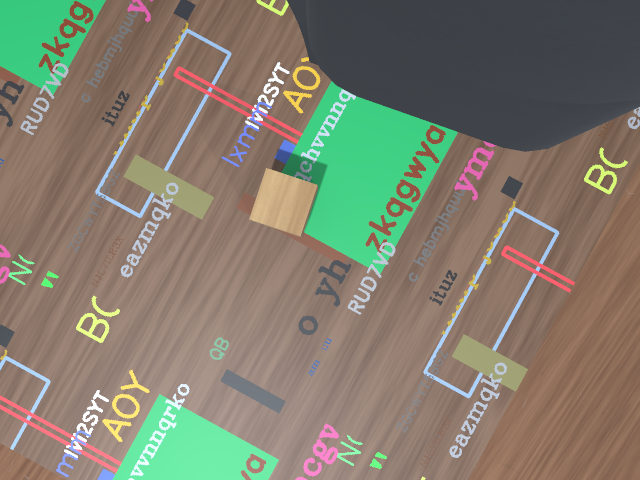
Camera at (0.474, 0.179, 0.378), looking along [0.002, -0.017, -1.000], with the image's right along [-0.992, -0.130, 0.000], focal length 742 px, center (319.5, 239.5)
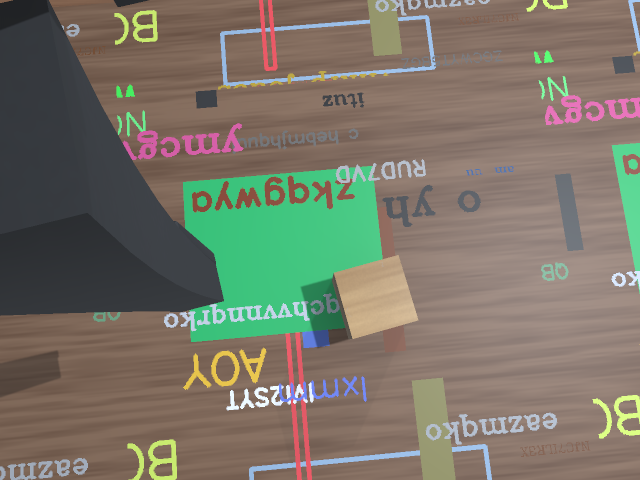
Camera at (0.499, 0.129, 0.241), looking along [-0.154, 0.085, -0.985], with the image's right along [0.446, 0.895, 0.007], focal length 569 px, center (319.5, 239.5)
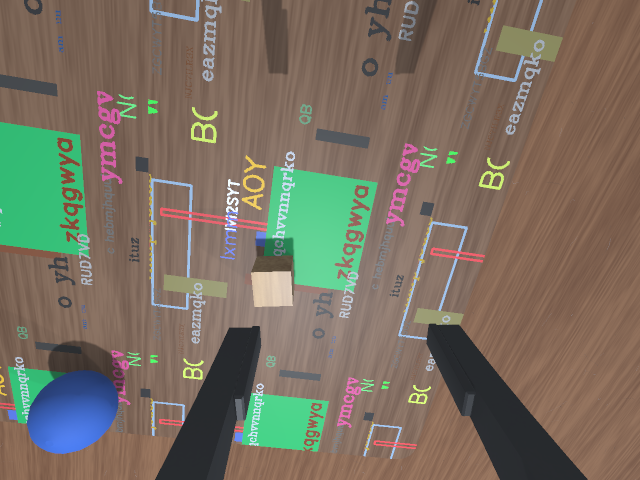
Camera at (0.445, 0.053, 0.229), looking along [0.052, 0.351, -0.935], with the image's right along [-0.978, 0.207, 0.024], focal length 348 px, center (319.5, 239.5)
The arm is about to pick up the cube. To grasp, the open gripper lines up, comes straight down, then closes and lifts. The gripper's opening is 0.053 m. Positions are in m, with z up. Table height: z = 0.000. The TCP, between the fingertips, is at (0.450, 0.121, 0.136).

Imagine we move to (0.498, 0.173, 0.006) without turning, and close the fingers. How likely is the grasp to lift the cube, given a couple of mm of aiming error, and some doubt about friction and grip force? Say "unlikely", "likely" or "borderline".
borderline

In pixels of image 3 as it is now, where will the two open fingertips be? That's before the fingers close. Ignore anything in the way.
(240, 297) and (313, 296)

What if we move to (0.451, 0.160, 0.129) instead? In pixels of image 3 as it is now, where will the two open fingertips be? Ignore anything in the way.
(287, 407) and (427, 404)

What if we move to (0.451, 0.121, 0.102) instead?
(270, 284) and (398, 282)

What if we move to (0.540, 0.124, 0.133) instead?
(8, 386) and (165, 383)

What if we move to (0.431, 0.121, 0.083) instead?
(315, 257) and (431, 256)
